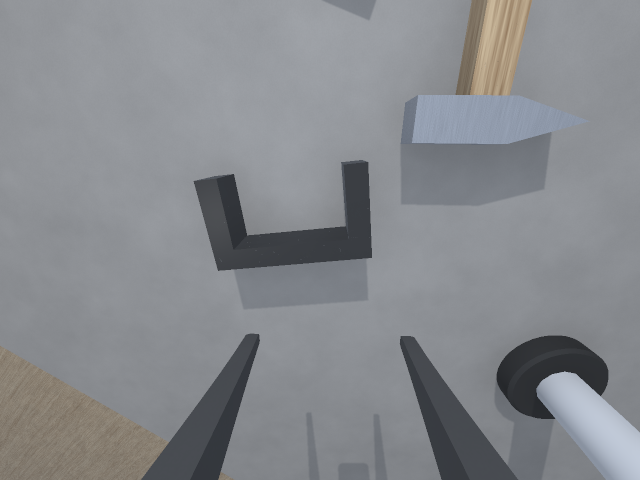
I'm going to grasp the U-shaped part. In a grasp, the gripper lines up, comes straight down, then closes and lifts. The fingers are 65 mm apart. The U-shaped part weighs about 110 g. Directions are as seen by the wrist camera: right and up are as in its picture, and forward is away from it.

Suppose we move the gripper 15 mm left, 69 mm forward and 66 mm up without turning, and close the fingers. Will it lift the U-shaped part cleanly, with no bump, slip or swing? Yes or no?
No
